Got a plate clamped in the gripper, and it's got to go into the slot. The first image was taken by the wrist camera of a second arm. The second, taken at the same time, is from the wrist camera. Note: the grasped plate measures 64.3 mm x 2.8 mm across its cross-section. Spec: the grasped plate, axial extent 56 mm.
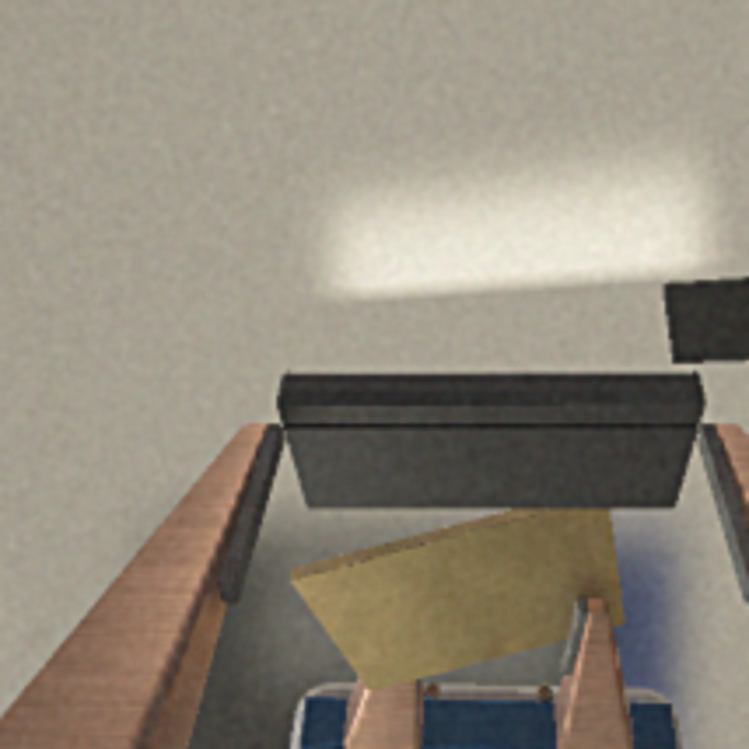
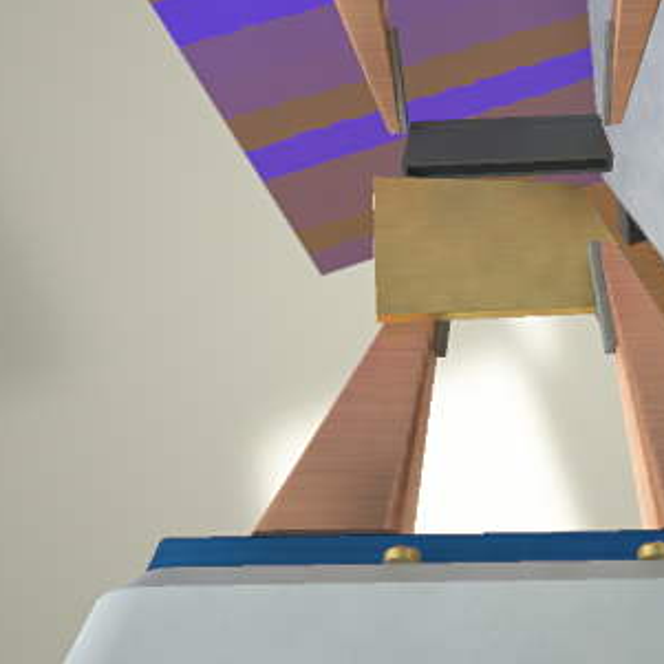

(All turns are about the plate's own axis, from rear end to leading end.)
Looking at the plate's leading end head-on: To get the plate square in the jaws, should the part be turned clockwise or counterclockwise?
clockwise
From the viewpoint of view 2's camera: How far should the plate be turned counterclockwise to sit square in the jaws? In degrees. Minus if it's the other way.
11
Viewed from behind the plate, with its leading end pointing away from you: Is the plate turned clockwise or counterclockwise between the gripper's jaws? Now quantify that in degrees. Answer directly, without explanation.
clockwise, 11°
